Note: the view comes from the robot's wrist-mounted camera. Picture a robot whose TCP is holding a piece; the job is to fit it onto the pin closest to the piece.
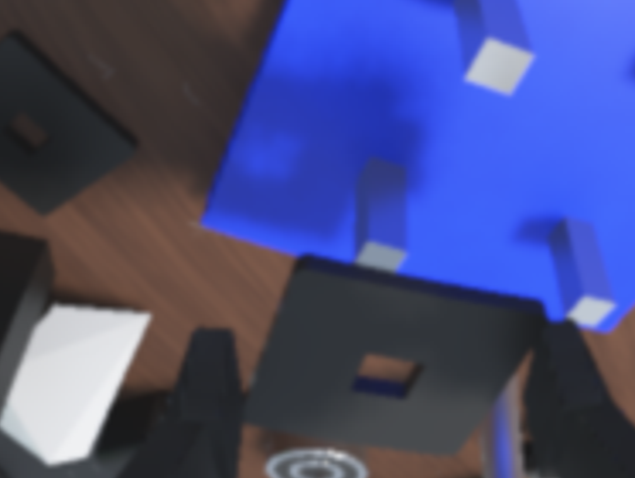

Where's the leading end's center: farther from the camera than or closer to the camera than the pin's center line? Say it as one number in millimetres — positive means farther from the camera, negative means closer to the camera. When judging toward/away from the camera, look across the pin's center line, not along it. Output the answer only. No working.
-3.5
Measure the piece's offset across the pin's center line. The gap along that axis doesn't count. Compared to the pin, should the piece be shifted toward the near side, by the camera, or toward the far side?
Toward the far side, 3.5 mm.
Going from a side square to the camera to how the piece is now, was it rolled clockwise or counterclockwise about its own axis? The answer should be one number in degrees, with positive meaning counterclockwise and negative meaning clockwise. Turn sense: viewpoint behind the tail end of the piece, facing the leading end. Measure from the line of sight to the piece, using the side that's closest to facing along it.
-21
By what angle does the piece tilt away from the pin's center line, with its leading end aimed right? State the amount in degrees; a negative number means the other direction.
-3
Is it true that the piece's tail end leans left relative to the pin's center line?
No
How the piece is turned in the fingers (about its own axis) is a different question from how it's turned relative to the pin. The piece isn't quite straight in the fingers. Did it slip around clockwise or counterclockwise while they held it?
It slipped around clockwise, 18 degrees.
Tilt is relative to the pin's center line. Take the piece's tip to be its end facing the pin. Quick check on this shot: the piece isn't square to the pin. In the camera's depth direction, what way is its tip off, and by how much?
Away from the camera, 6°
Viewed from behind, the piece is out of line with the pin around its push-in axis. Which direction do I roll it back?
Clockwise
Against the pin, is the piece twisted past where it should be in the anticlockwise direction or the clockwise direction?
anticlockwise
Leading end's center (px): (385, 360)
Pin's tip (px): (380, 260)
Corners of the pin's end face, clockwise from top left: (368, 241), (408, 252), (391, 278), (352, 267)
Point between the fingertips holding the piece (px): (385, 368)
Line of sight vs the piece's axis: 50°
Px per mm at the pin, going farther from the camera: 3.2
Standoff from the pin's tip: 27.5 mm
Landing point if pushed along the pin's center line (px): (386, 249)
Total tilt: 7°
